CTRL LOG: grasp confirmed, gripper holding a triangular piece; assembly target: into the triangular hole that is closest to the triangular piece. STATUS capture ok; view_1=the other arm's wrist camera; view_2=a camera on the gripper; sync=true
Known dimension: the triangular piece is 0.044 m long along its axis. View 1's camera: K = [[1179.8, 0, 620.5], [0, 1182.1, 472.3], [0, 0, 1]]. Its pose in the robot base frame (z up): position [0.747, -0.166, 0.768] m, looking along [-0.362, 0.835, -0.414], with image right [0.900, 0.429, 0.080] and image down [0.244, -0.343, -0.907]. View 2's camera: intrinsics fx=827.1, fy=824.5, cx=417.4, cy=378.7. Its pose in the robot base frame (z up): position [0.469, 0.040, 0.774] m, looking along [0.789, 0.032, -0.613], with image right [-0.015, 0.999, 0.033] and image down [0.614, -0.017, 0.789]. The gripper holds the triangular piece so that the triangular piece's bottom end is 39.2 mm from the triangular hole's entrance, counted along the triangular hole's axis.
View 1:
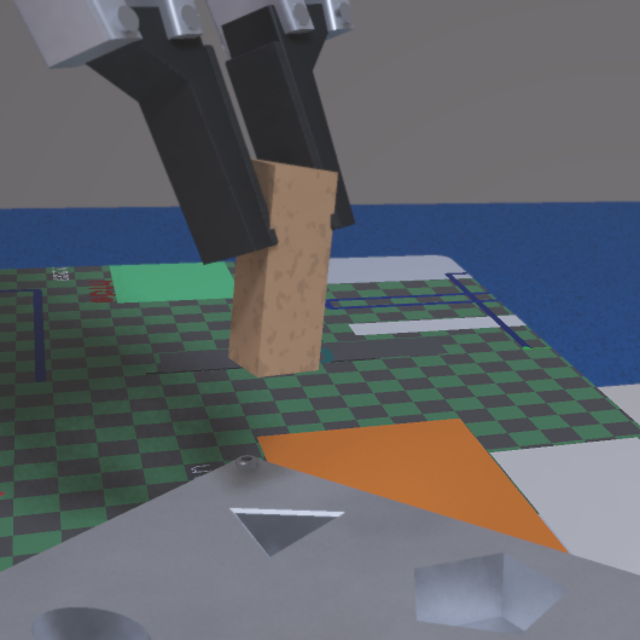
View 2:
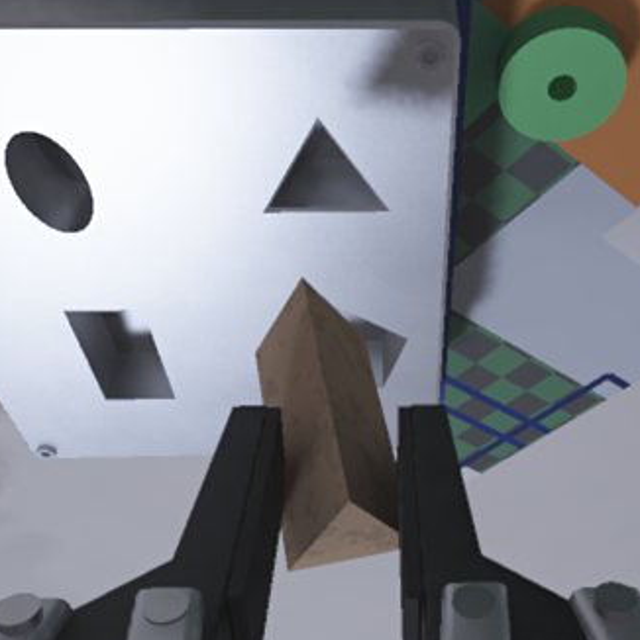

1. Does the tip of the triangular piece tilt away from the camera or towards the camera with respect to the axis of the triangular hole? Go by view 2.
Away
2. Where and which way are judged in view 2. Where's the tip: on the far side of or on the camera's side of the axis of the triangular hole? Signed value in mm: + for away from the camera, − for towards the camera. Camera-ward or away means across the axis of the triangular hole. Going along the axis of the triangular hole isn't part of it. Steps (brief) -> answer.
View 2: tip at (307, 322), triangular hole at (323, 182)
View 1: tip at (268, 368), triangular hole at (281, 525)
Let g be the gap along the axis, d the offset away from view 2's camera, and s the offset to the right in view 2
s ≈ -1.5 mm
In view 2 it looks 24.3 mm out along the axis: 0.63 g + 0.78 d + 0.01 s = 24.3
In view 1 it looks 34.5 mm out along the axis: 0.89 g - 0.34 d + 0.3 s = 34.5
Solving: g = 39.1 mm, d = -0.4 mm
So: -0.4
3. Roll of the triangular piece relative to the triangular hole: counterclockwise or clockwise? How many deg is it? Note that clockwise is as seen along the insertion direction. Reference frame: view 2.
Clockwise, 1 degree
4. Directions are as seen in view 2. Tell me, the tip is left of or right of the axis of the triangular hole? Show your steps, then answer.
Tip at (307, 322), triangular hole at (323, 182)
Gap along the axis ≈ 39.2 mm
Pushed straight in, it lands at (316, 180)
Its miss has a component of 7.3 px left
Scale that way ≈ 4.91 px/mm
Offset = 7.3 / 4.91 = 1.5 mm
So: Left
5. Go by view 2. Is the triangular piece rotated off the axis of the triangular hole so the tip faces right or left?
Left
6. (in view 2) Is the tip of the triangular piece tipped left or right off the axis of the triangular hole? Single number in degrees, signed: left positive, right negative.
11
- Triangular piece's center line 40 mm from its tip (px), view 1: (284, 182)
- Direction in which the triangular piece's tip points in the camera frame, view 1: [-0.16, 0.96, 0.24]
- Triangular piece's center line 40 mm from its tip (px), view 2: (347, 519)
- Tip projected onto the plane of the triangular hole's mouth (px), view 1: (275, 526)
